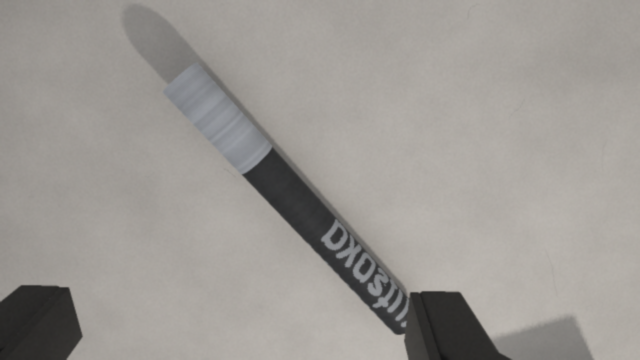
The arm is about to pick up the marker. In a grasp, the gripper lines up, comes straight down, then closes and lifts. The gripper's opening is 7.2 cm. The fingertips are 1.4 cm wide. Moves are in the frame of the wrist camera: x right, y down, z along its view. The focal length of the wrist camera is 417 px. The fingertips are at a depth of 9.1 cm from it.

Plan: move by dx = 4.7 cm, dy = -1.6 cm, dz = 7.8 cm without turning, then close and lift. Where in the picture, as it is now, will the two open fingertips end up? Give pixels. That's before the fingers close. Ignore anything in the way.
(304, 210) and (481, 212)

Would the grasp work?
No
